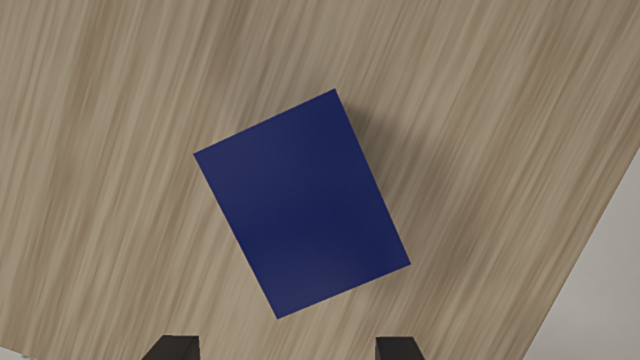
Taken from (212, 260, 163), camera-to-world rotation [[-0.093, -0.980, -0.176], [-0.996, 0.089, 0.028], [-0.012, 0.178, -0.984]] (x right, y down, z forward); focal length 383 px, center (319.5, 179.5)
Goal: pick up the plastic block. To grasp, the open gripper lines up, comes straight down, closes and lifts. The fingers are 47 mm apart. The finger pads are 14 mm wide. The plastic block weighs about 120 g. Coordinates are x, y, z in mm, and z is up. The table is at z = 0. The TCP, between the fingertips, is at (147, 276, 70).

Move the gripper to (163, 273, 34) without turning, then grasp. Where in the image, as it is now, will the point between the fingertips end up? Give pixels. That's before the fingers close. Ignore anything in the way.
(300, 254)

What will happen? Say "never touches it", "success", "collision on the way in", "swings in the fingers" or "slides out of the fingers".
collision on the way in
